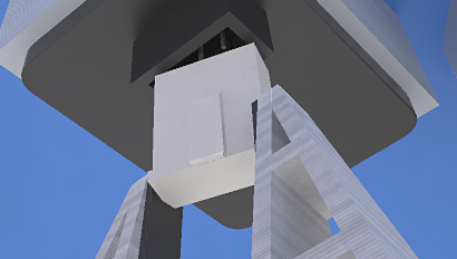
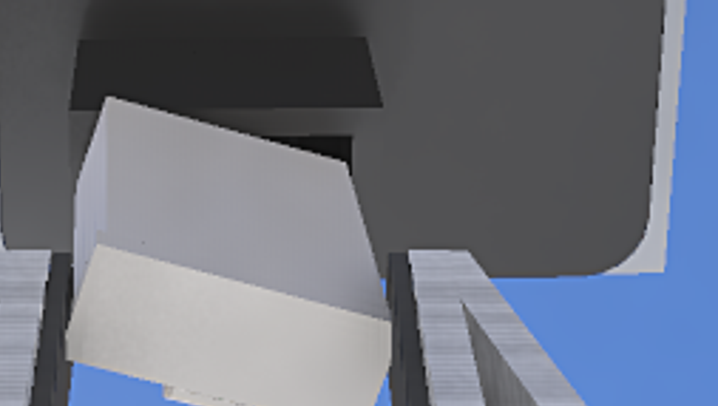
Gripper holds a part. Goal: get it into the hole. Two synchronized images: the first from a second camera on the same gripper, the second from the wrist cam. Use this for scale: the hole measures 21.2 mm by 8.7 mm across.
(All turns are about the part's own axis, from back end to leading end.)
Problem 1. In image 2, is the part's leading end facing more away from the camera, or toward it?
Away

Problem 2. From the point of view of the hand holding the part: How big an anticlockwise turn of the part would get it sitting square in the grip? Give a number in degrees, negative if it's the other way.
18

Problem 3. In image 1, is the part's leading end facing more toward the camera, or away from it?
Away

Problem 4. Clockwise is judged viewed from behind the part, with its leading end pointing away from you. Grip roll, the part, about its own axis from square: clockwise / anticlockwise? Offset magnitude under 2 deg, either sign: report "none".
Clockwise
